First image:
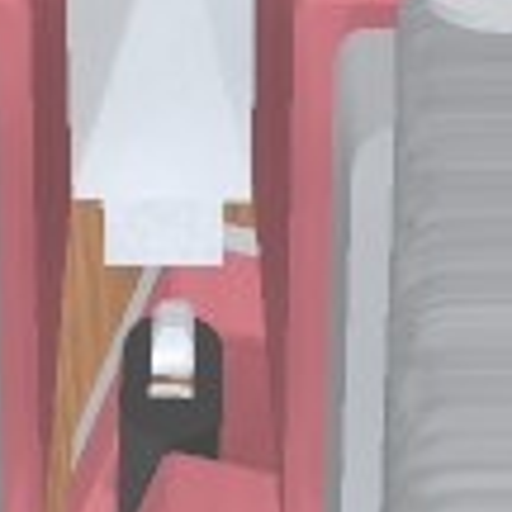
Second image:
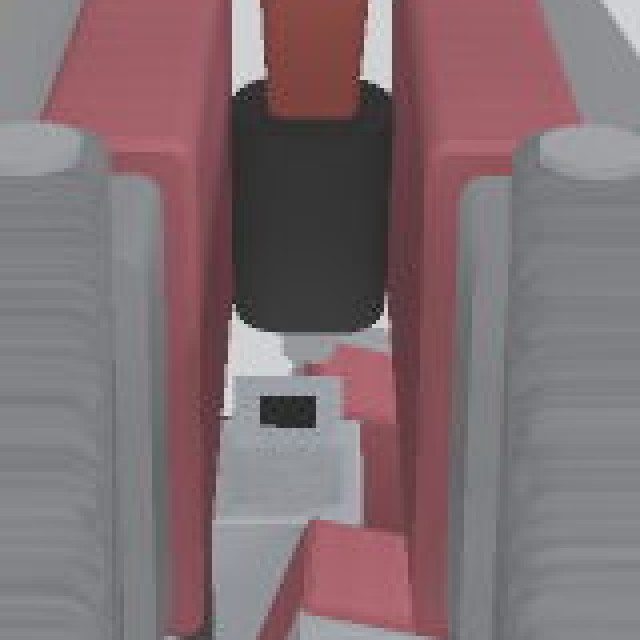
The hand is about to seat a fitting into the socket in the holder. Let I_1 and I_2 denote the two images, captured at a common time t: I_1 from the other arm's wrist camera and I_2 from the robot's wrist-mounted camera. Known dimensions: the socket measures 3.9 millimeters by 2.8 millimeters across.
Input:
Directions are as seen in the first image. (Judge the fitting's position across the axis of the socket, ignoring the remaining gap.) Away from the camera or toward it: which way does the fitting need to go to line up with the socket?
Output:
away

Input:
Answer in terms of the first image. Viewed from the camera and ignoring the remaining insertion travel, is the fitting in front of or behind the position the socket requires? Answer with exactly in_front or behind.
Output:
in_front
